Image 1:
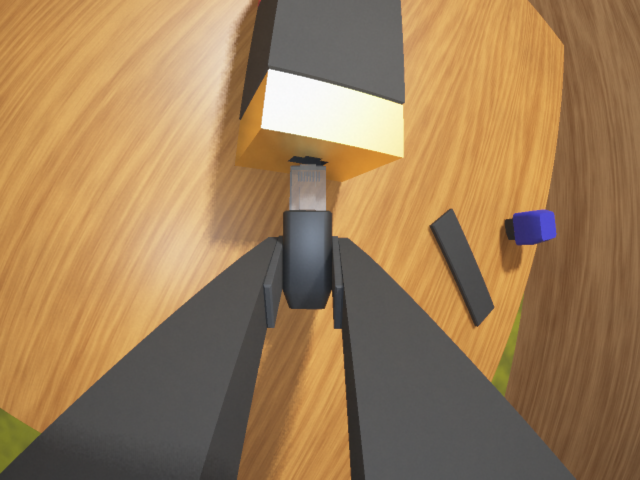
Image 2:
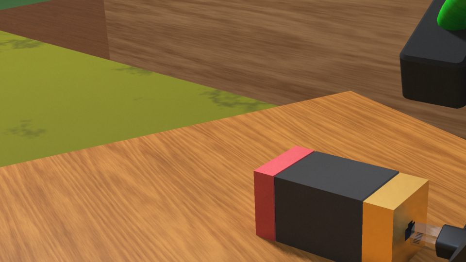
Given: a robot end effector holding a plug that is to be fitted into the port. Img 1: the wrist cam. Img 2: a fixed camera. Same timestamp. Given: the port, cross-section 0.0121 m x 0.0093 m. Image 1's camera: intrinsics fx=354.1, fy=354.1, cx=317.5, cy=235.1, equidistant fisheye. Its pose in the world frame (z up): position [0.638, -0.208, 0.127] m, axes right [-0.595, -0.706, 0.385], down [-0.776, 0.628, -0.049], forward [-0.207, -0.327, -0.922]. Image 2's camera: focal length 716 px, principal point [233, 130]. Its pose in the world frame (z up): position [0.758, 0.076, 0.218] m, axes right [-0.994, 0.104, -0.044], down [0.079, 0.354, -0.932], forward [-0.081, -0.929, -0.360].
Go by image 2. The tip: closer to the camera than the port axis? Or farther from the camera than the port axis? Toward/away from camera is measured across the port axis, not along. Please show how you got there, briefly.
Image 2: tip at [413, 233], port at [409, 231]
Image 1: tip at [308, 167], port at [307, 161]
Let g be the gap along the axis, d the offset away from image 2's camera, and s the offset downward in image 2
s ≈ 0.4 mm
In image 2 it looks 2.1 mm out along the axis: 0.94 g + 0.35 d = 2.1
In image 1 it looks 0.3 mm across the axis (right is positive): 0.63 d - 0.78 s = 0.3
Solving: g = 1.9 mm, d = 1.0 mm
=> Farther

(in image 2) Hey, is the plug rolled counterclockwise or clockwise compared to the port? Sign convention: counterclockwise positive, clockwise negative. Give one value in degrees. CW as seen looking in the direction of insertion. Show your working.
Across its tip, its midline runs from [409, 241] to [417, 225]
Matched to the port, that would run from [409, 237] to [417, 228]
So it's rolled about 23° counterclockwise
=> 23

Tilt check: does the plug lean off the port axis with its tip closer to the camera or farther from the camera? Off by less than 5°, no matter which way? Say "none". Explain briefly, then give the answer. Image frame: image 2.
If it were straight, the plug would be seen about 70° from end-on
It's seen about 73° from end-on
Its rear end leans 73 - 70 = 3° farther from the camera, so its tip points closer to the camera
=> none

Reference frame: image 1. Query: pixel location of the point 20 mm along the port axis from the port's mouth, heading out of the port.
[303, 221]

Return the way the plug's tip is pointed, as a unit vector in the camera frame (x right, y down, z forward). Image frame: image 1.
[0.01, -1.00, 0.05]

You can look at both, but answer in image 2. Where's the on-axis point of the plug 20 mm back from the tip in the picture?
[449, 242]

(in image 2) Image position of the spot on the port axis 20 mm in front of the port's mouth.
[444, 241]

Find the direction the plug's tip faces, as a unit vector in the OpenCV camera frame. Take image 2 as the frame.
[-0.82, -0.17, 0.54]

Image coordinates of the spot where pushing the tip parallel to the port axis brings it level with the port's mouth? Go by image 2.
[410, 232]

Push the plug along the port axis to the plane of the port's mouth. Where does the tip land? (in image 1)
[308, 162]
